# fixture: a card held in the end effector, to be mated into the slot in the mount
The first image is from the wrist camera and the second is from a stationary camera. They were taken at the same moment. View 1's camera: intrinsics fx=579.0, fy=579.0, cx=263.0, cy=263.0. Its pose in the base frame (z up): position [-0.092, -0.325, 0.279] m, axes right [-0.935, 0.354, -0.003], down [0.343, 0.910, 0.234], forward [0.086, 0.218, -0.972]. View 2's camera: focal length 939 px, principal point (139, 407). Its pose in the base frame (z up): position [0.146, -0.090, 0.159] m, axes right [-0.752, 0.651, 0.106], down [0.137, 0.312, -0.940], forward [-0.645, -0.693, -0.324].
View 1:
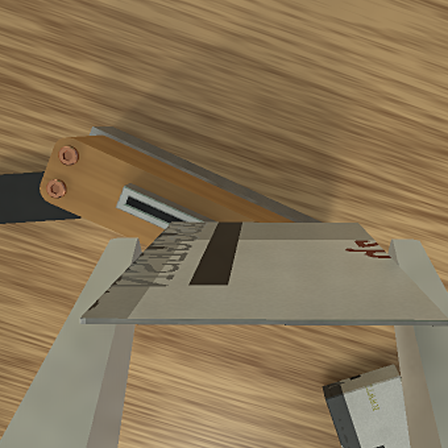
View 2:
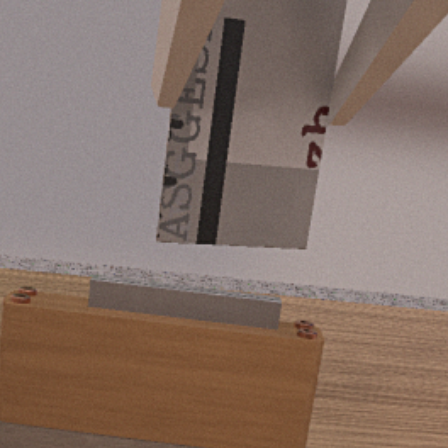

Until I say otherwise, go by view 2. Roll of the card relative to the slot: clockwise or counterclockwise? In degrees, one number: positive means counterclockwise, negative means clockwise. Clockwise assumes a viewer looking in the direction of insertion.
24
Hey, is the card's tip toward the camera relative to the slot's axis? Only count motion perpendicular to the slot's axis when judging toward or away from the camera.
No
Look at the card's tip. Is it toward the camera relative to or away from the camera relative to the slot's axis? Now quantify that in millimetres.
Away, 13.3 mm
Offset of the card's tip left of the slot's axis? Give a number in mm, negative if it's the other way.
-13.1
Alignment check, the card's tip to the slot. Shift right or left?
Left
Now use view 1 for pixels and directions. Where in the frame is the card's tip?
(265, 223)
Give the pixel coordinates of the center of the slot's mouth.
(209, 236)
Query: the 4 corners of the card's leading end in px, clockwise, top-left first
(176, 221), (353, 222), (353, 225), (176, 224)
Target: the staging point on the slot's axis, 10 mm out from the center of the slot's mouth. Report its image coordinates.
(205, 243)
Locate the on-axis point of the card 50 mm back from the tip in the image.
(264, 264)
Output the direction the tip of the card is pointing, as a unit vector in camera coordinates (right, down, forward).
[0.00, -0.23, 0.97]
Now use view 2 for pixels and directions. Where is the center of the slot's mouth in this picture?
(186, 287)
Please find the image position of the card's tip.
(233, 245)
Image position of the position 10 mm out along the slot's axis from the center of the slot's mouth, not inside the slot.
(190, 256)
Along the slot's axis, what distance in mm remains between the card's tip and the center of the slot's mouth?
13.0 mm
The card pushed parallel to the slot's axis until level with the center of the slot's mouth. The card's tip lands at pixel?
(227, 284)
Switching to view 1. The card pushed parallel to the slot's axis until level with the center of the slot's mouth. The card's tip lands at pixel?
(265, 216)
